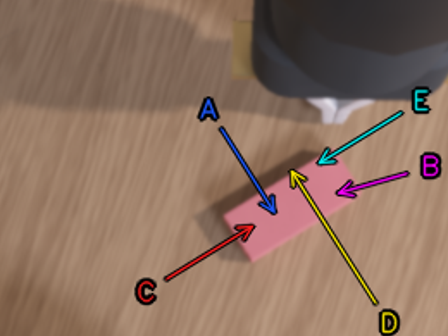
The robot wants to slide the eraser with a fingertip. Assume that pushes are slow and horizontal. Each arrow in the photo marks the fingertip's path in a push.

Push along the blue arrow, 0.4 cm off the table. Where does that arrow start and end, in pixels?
From (221, 128) to (273, 211)

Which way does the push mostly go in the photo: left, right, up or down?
down

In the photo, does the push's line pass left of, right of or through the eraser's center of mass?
Left of it

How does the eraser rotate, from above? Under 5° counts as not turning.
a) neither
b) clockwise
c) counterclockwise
c
